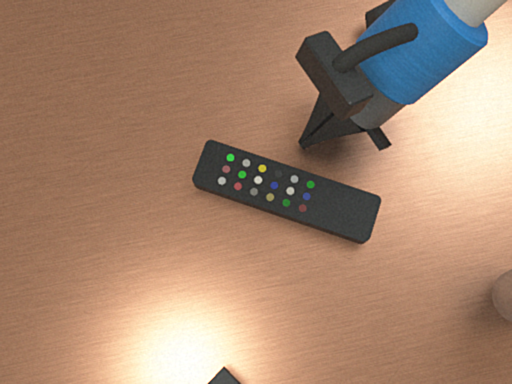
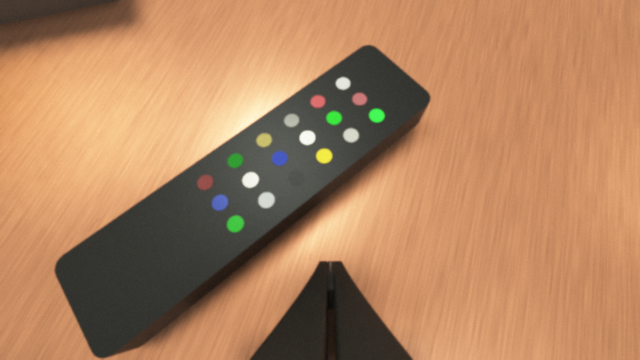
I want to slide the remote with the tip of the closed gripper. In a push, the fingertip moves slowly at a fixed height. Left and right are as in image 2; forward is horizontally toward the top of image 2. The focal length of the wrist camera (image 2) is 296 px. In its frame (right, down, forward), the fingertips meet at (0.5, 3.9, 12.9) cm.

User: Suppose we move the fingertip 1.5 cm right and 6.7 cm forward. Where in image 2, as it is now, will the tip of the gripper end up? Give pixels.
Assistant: (359, 133)

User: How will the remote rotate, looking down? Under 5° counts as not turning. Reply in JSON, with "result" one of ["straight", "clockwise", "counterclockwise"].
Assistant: {"result": "counterclockwise"}

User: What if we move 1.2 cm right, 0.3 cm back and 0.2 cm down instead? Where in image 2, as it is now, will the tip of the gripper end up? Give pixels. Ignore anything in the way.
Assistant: (358, 278)

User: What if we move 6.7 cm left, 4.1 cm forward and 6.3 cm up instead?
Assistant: (96, 109)

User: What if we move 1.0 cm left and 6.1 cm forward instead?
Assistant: (309, 143)
